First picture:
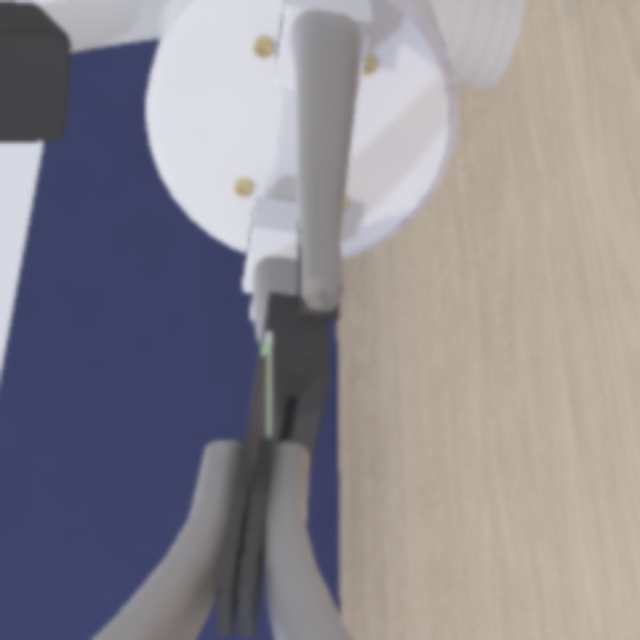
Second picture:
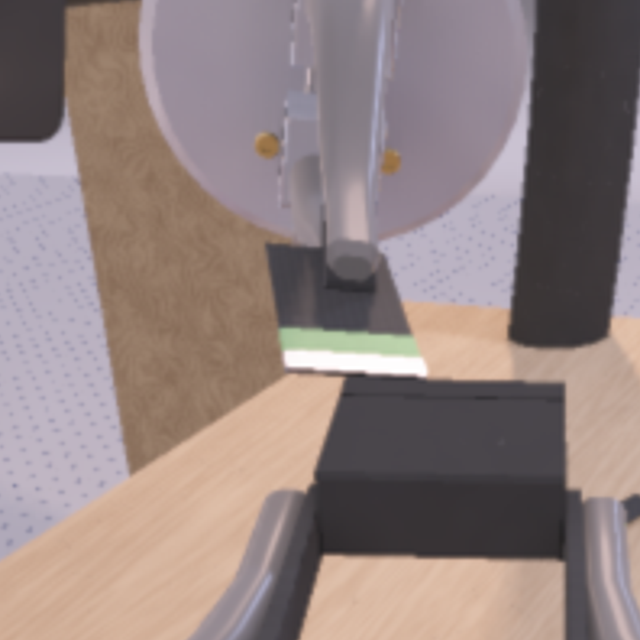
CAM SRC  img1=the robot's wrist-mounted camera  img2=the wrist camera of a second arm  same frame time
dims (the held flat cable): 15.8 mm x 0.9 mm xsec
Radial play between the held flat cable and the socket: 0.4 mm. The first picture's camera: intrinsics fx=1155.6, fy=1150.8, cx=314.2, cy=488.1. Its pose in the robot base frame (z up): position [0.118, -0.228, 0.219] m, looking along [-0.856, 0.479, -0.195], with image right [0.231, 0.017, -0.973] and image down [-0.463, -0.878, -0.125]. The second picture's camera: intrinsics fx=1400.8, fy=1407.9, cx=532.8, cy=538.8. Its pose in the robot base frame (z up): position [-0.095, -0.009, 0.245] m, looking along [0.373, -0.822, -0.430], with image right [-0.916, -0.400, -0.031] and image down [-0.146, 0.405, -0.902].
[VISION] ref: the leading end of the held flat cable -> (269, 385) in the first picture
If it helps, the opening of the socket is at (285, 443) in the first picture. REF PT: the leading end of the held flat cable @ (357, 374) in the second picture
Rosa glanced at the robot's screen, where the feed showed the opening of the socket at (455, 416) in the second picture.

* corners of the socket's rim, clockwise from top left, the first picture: (287, 396), (299, 398), (282, 487), (270, 485)
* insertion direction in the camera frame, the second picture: [-0.01, 0.49, -0.87]

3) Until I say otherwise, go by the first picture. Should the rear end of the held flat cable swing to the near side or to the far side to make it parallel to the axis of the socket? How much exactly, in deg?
14° to the far side

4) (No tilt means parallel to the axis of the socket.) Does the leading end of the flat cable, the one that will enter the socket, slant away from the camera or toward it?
away

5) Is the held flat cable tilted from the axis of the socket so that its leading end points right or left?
right

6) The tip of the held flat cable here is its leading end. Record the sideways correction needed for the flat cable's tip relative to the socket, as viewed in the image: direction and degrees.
Left, 3°
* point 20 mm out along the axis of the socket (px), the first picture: (283, 530)
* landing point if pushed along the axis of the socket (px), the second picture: (355, 381)

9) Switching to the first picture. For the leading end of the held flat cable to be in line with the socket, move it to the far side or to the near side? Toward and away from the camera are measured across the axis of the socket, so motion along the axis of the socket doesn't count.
far side
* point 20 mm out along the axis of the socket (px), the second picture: (465, 350)
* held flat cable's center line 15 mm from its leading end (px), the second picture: (342, 318)
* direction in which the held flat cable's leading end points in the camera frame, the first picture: [0.02, -0.41, 0.91]

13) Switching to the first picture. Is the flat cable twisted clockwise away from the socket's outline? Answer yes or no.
No

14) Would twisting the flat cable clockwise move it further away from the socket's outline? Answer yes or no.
No
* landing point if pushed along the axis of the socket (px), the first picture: (269, 378)

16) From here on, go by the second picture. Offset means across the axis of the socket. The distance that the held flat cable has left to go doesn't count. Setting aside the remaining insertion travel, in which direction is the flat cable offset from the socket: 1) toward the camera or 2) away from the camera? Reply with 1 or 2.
1

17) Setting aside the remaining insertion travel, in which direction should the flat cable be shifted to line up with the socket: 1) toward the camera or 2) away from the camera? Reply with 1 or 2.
2
